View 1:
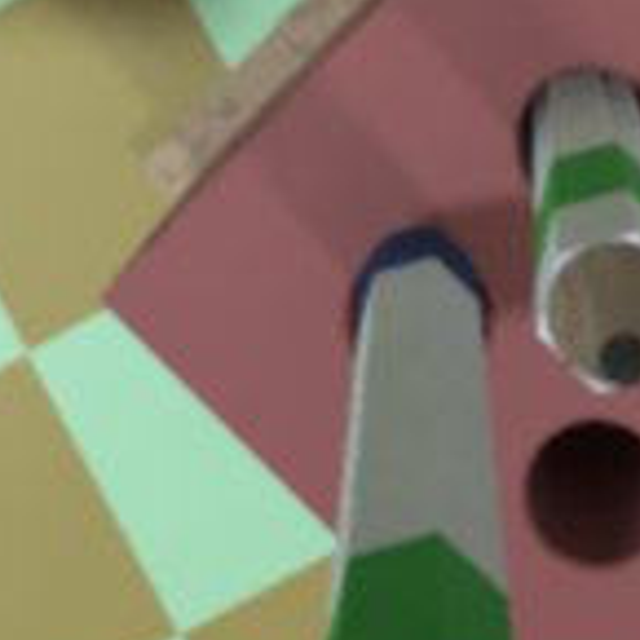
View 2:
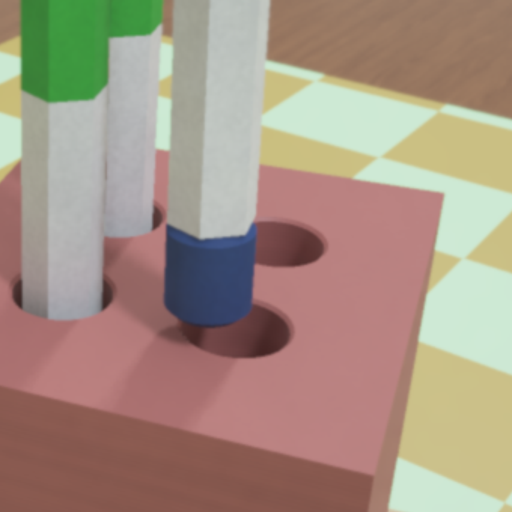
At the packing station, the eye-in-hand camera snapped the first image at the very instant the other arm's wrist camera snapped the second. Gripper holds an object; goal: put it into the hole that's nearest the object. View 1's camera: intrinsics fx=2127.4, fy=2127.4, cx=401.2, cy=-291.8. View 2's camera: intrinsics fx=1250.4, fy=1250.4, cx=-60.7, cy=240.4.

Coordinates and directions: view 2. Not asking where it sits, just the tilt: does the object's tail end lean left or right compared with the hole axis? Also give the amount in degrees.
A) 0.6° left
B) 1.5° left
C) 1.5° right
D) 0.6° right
B
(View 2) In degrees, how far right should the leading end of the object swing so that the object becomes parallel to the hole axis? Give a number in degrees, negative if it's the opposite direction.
-1.5
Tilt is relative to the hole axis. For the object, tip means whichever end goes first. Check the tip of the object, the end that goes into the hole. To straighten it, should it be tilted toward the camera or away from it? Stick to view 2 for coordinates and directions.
Away from it
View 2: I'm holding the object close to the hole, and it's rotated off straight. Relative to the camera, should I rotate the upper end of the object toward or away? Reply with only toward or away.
toward
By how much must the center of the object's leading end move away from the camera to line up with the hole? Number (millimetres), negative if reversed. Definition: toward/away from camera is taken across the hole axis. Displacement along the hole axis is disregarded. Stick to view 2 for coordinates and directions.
1.8
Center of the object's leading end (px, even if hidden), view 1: (419, 282)
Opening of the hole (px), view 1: (418, 318)
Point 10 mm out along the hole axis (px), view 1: (412, 351)
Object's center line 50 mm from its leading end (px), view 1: (417, 488)
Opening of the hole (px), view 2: (235, 325)
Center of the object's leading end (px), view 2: (207, 310)
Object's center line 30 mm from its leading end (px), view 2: (219, 51)
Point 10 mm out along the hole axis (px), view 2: (242, 248)
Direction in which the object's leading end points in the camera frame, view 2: [0.06, 0.89, 0.45]
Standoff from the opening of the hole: 2.8 mm
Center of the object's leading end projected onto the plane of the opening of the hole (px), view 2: (205, 331)
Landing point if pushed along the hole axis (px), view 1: (420, 274)
